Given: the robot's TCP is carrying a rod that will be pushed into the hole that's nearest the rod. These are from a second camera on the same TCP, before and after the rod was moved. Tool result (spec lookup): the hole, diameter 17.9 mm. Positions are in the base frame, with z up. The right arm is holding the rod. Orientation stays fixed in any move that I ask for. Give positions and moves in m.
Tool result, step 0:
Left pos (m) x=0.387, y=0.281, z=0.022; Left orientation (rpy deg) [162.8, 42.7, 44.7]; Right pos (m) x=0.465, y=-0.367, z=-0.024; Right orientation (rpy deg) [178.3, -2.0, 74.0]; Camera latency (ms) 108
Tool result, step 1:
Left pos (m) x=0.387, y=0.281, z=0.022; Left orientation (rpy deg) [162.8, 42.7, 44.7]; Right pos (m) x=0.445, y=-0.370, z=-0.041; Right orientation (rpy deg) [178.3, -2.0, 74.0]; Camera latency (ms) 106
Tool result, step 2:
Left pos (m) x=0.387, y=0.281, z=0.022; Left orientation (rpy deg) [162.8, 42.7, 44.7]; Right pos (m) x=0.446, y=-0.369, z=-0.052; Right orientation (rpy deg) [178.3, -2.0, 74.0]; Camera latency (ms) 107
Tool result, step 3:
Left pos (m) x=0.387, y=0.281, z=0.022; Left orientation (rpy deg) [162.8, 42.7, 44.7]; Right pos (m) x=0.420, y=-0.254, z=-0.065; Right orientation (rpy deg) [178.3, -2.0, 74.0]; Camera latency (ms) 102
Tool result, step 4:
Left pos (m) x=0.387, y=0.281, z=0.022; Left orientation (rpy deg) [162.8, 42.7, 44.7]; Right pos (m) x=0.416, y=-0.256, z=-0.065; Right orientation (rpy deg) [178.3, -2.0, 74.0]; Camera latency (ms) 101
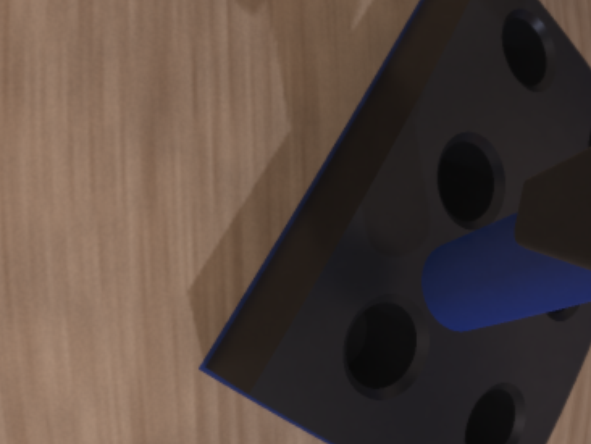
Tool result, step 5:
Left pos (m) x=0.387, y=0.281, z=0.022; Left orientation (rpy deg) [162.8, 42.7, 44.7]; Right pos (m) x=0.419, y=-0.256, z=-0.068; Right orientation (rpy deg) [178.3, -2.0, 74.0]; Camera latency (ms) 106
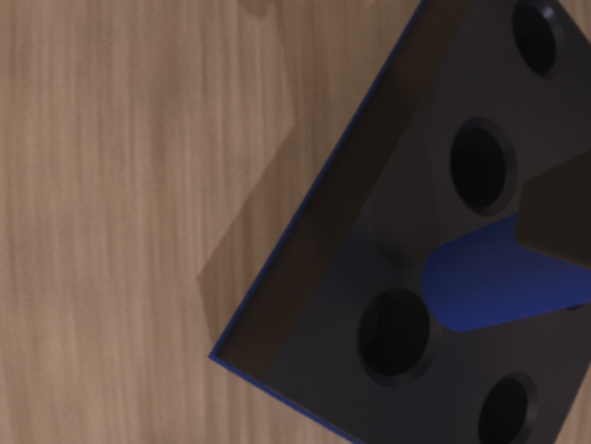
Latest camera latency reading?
106 ms
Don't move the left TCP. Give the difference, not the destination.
x=0.000, y=0.000, z=0.000
